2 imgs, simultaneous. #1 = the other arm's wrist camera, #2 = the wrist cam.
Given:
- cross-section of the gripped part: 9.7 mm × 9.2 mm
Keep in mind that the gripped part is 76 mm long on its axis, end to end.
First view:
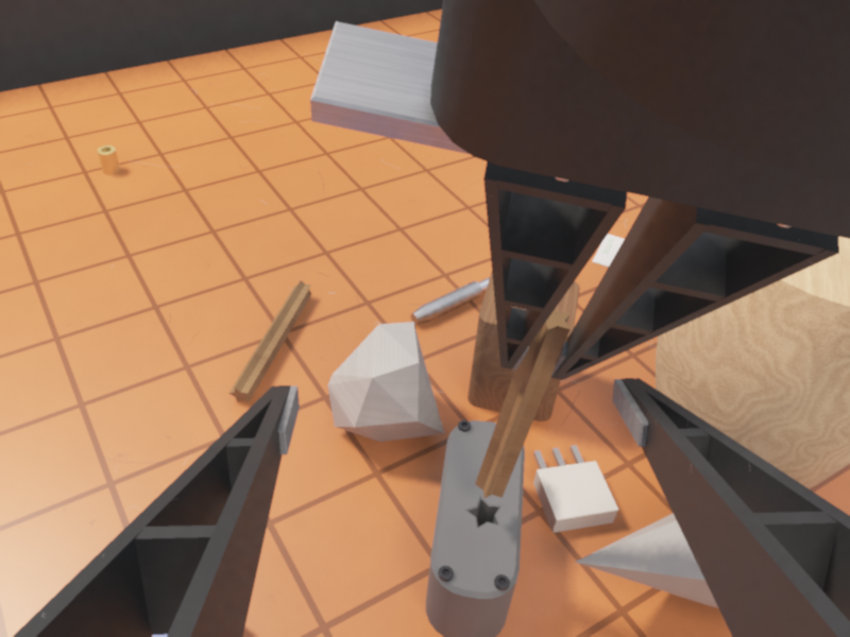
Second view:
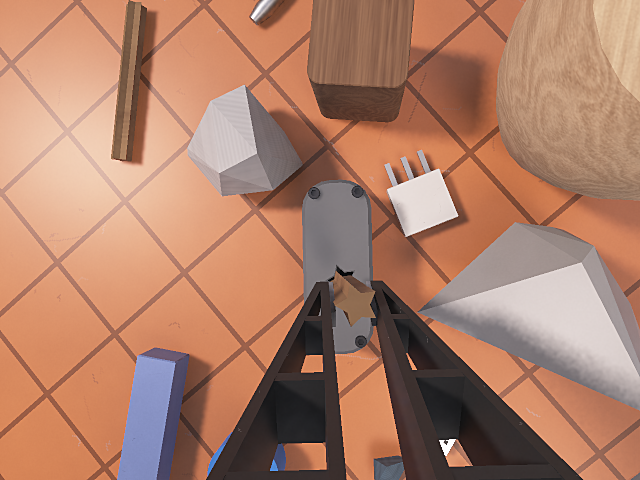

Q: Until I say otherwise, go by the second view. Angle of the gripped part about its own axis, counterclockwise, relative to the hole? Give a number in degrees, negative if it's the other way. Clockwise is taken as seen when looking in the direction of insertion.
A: 0
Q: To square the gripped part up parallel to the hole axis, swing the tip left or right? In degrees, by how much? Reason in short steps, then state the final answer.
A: Tip at [340, 283]
50 mm back along its center line: [349, 295]
If it were straight, that would be at [330, 296]
The difference has a component of 18.6 px right
At about 3.59 px/mm, that's 18.6 / 3.59 = 5.2 mm
Its rear end leans asin(5.2 / 50) = 6° that way, so its tip points left
Answer: right, 6 degrees
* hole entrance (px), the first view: [485, 512]
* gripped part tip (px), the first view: [490, 487]
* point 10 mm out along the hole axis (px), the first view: [488, 495]
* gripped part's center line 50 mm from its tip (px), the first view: [528, 385]
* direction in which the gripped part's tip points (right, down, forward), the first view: [-0.14, 0.72, 0.68]
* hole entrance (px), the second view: [342, 280]
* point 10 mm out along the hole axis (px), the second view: [340, 281]
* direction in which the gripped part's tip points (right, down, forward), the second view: [-0.01, 0.02, 1.00]
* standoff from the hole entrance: 15.0 mm
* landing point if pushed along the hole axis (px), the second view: [342, 280]
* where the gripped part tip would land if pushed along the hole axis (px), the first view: [485, 513]
